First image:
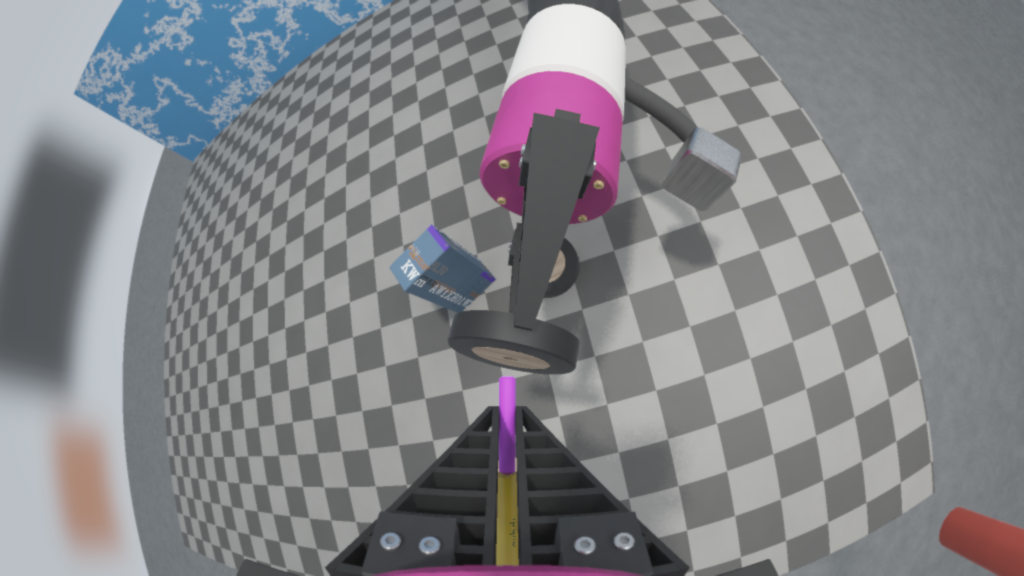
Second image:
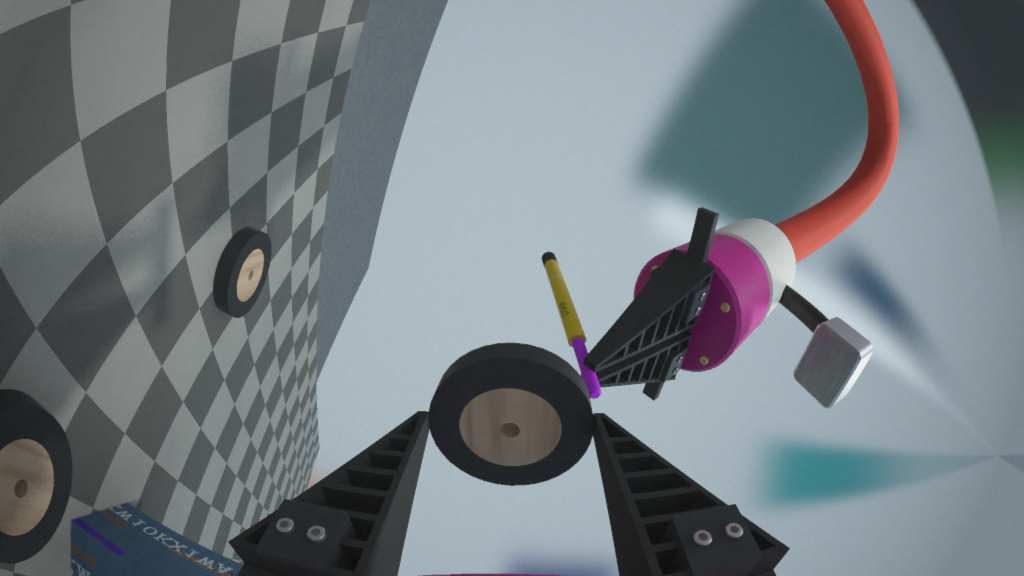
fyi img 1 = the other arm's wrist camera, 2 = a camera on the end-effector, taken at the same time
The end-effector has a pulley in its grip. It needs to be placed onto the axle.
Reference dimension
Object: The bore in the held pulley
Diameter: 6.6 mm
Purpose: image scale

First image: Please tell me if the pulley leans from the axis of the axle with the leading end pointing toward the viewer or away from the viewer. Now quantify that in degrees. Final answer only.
9° toward
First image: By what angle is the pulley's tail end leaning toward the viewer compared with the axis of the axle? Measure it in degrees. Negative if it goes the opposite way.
-9
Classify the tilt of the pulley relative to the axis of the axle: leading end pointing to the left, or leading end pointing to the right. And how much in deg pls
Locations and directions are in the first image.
12° left
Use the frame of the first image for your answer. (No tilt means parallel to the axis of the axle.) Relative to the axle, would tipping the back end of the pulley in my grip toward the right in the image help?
No
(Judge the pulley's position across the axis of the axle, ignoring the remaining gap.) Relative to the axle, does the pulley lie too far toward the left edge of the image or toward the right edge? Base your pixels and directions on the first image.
It lies too far toward the right edge.
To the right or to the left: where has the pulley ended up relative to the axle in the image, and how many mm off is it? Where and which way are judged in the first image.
To the right, 1.2 mm
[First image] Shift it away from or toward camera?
Toward
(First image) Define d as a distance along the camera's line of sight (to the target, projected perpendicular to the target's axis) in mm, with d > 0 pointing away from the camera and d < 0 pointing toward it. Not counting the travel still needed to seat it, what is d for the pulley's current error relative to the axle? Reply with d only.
32.7
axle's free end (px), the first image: (507, 376)
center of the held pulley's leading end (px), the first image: (510, 358)
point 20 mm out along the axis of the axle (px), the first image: (507, 318)
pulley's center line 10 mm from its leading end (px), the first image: (515, 336)
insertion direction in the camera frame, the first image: [0.00, 0.97, -0.24]
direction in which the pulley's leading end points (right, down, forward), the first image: [-0.21, 0.90, -0.38]
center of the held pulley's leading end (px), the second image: (512, 410)
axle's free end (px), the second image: (595, 395)
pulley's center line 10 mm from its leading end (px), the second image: (510, 427)
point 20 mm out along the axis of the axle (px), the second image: (608, 435)
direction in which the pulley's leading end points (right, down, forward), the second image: [0.08, -0.30, 0.95]
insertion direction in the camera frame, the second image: [-0.06, -0.50, 0.87]
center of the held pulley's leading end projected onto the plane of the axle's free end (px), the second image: (511, 396)
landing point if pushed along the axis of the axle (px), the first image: (510, 375)
